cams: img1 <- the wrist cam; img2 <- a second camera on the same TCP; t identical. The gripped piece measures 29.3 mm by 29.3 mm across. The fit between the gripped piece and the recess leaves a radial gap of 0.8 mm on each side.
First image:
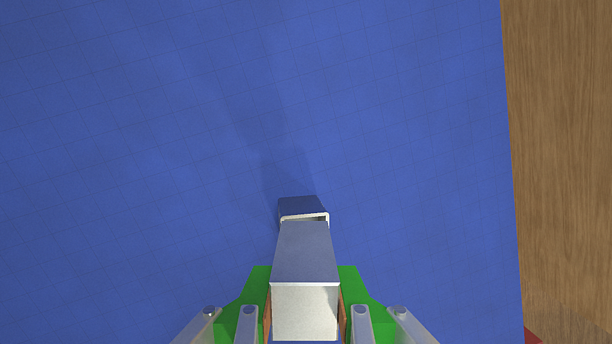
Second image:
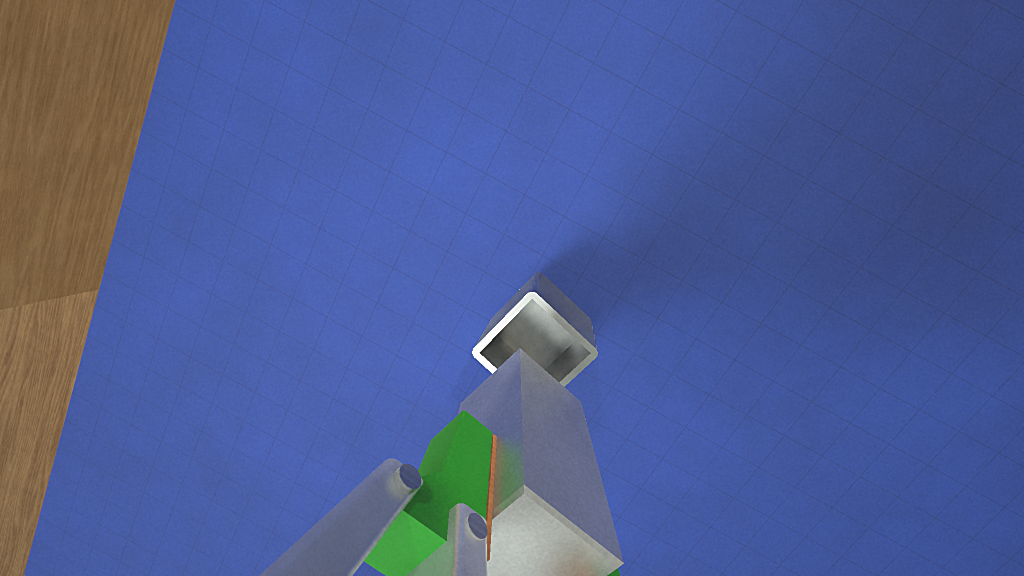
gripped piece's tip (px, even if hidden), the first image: (304, 240)
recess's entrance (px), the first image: (305, 236)
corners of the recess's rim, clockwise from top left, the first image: (284, 219), (325, 215), (326, 252), (286, 257)
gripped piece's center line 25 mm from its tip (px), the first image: (304, 263)
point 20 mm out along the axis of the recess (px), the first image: (310, 250)
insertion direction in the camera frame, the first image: [-0.16, -0.22, 0.96]
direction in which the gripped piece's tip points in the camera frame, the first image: [-0.01, -0.24, 0.97]
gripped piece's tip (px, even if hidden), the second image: (520, 401)
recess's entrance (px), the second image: (533, 353)
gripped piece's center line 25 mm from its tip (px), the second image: (521, 450)
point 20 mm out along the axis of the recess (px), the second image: (529, 374)
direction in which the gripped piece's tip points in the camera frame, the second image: [0.00, -0.31, 0.95]
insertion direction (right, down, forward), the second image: [0.12, -0.21, 0.97]
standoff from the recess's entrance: 22.2 mm
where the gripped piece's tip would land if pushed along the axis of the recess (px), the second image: (526, 374)
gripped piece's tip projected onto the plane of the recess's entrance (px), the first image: (300, 226)
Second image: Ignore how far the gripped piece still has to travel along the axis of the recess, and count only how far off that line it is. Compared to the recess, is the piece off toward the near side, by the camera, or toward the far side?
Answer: Toward the far side, 9.6 mm.
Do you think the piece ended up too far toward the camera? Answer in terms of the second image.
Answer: No
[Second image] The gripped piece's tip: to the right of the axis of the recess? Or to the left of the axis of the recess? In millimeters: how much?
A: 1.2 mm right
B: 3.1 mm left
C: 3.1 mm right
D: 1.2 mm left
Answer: D
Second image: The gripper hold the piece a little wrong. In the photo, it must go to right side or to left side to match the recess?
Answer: Right side
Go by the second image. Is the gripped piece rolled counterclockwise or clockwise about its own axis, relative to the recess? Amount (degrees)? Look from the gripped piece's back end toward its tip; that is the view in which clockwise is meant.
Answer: 1.7° clockwise
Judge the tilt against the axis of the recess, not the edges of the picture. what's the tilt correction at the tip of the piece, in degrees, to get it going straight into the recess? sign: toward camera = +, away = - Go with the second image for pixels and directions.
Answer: -4.4°
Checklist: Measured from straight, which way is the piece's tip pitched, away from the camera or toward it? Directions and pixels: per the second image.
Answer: The tip is pitched 4.4° toward the camera.
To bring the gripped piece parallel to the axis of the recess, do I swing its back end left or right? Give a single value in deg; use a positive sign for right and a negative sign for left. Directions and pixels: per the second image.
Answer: -7.6
